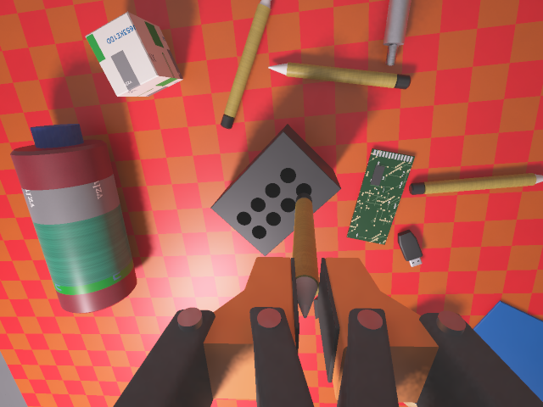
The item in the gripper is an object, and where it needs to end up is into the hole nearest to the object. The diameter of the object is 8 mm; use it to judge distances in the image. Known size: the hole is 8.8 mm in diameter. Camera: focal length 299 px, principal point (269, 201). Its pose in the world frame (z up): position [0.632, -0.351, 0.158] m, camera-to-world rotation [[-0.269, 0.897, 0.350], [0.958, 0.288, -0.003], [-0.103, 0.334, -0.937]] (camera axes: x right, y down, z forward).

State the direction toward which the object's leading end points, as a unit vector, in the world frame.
[0.00, 0.00, -1.00]
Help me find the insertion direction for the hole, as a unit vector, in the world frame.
[0.00, 0.00, -1.00]
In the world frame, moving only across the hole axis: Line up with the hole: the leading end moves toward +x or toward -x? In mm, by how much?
0 mm
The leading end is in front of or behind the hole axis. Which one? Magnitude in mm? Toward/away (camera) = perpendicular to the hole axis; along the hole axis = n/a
0 mm
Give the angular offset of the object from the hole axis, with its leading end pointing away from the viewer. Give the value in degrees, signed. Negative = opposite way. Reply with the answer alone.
0
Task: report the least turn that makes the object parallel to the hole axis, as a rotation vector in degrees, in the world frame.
[0, 0, 0]
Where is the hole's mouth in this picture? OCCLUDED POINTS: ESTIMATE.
(303, 190)
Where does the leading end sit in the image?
(303, 199)
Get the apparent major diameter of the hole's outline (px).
16 px
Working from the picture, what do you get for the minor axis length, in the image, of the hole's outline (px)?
15 px
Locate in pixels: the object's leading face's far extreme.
(303, 205)
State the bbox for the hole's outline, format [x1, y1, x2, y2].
[295, 183, 311, 198]
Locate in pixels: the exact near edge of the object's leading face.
(303, 194)
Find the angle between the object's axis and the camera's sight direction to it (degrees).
19 degrees
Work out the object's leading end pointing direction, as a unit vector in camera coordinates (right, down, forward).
[0.10, -0.33, 0.94]
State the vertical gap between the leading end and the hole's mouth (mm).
16 mm
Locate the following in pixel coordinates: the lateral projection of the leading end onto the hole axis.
(303, 200)
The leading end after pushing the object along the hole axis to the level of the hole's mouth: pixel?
(303, 190)
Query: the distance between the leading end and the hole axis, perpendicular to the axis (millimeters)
0 mm
